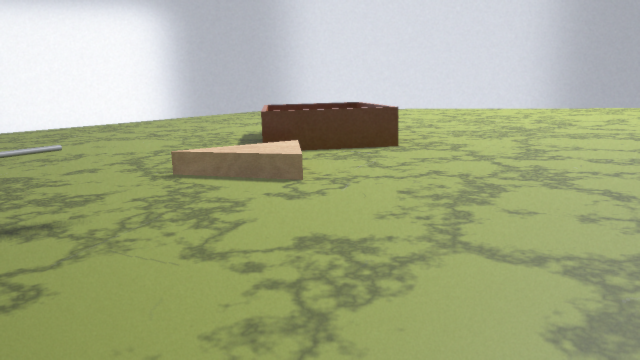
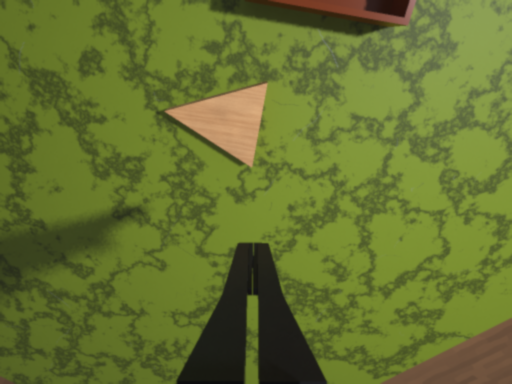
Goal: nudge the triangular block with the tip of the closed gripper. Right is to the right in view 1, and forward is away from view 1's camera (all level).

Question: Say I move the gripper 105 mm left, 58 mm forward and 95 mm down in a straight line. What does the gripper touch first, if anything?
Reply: Nothing
